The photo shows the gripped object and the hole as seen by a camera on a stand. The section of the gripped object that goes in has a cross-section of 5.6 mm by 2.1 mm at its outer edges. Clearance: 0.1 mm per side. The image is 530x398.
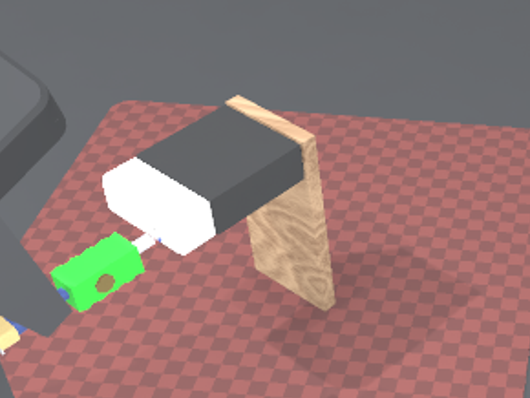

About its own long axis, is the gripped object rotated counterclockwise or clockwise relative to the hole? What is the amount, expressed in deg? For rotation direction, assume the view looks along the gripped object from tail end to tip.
Hard to tell from this view: somewhere between 32° clockwise and 27° counterclockwise. A closer look or another angle would help.
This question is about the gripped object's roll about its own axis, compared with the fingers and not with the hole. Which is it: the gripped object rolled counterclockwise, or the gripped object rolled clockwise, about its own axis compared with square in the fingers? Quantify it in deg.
Can't tell exactly from this view: probably between 40° clockwise and 19° counterclockwise. A closer look or another angle would help.
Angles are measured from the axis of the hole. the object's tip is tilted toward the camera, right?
yes
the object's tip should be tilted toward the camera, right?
no
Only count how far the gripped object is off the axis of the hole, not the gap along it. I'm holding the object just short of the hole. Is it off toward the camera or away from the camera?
It's off toward the camera.
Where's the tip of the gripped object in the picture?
(150, 238)
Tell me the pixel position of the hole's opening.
(158, 232)
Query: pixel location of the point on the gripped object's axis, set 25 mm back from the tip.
(96, 272)
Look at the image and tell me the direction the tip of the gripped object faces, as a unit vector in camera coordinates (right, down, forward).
[0.62, -0.50, 0.61]
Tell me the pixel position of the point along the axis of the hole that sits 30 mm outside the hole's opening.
(95, 271)
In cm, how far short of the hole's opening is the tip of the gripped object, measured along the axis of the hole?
0.85 cm
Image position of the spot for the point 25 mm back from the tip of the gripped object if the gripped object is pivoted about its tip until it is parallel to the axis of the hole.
(97, 272)
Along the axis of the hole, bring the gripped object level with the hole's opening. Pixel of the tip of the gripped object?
(168, 227)
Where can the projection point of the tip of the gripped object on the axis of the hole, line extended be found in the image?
(141, 243)
